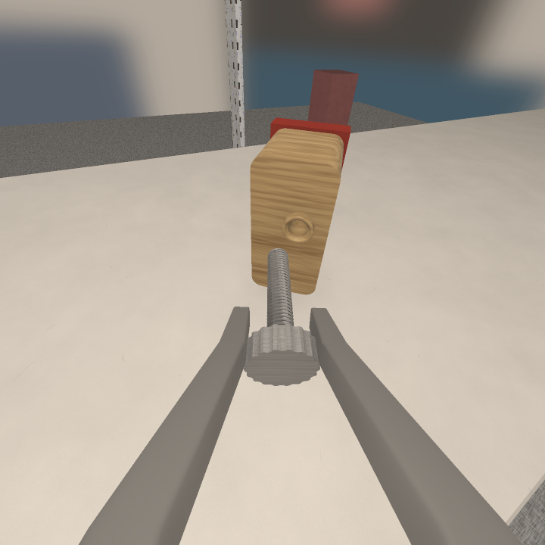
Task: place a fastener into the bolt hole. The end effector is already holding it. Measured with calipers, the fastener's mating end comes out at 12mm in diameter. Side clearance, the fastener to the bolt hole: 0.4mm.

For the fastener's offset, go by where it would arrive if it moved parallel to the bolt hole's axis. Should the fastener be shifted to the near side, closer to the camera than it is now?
Yes

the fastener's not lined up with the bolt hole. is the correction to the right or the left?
to the right

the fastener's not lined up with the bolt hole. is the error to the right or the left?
to the left

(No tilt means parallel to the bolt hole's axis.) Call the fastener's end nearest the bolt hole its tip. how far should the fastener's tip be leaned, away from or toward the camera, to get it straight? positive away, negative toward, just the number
-3°

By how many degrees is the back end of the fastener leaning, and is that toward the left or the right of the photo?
13°, toward the right.

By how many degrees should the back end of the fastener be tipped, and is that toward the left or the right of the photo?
13°, toward the left.

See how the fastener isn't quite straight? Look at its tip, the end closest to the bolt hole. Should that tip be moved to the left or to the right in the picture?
Right
